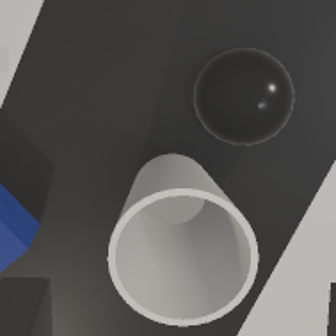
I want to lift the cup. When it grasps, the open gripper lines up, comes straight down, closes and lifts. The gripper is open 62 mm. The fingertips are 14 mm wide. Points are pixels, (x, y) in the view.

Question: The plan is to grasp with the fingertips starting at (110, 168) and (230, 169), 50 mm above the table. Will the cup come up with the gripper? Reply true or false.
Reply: false
